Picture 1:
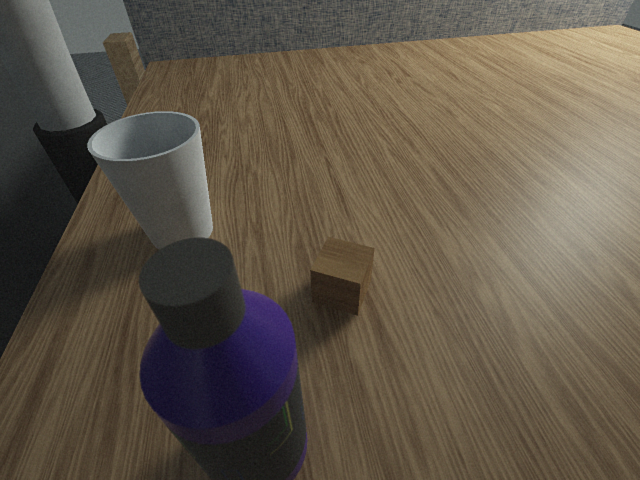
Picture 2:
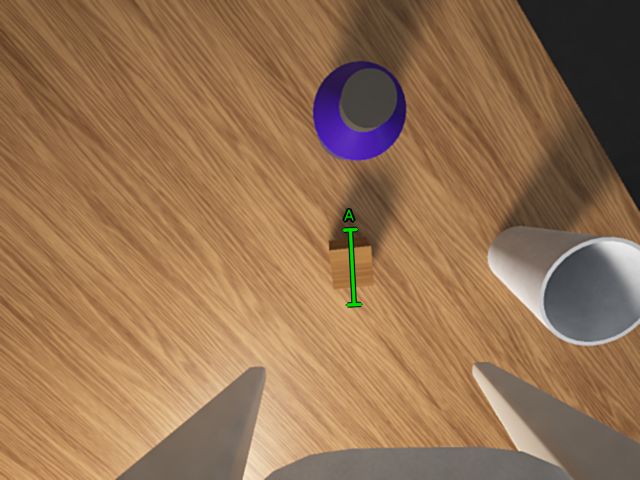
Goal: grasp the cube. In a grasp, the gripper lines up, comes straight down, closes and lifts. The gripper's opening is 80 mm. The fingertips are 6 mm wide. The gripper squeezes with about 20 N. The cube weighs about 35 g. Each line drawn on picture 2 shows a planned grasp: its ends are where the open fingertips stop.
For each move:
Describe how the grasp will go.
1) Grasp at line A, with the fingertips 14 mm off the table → It's held firmly, and lifts cleanly.
